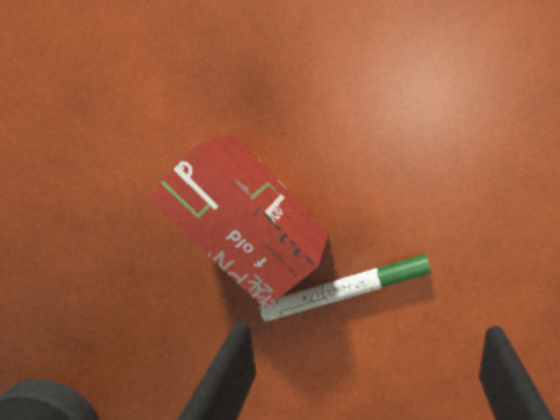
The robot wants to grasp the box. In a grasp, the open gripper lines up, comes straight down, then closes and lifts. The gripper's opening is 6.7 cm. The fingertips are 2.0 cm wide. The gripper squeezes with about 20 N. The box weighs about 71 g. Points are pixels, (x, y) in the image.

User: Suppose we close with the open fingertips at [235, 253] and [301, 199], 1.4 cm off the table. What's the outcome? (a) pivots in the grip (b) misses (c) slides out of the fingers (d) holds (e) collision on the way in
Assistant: d
